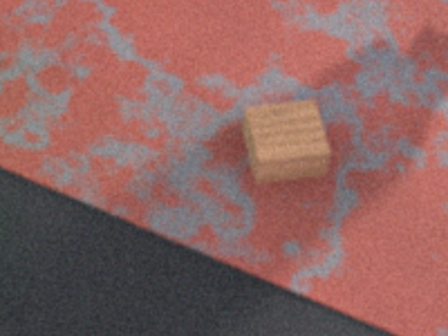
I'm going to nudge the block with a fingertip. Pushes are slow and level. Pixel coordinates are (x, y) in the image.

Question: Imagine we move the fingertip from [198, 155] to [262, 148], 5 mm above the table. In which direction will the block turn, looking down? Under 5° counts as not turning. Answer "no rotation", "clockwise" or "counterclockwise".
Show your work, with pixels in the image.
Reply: In the image, it goes mostly right.
The center of mass is at [285, 141]. Projected to the push's height, it's at [284, 146].
The push's line passes through the center of mass.
Pushing right, through the center of mass, slides it with almost no turn.
Answer: no rotation
